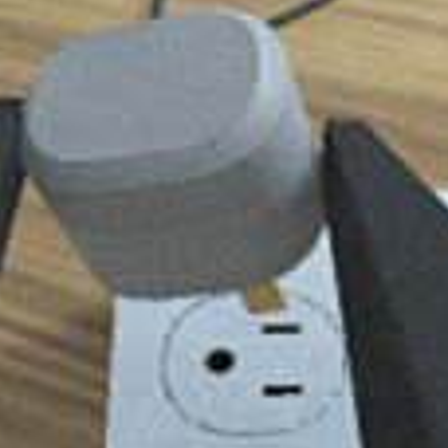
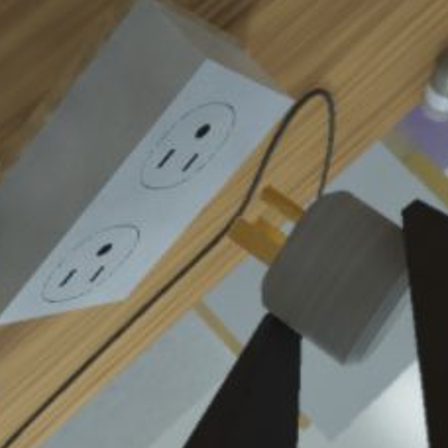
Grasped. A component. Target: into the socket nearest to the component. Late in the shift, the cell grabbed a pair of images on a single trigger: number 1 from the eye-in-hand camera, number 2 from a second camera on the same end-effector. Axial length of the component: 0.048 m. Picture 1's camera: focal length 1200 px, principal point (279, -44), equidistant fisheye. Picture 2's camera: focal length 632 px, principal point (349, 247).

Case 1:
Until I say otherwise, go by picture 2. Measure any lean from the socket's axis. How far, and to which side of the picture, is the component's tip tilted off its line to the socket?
10° to the left
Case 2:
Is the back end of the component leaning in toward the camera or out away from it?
toward
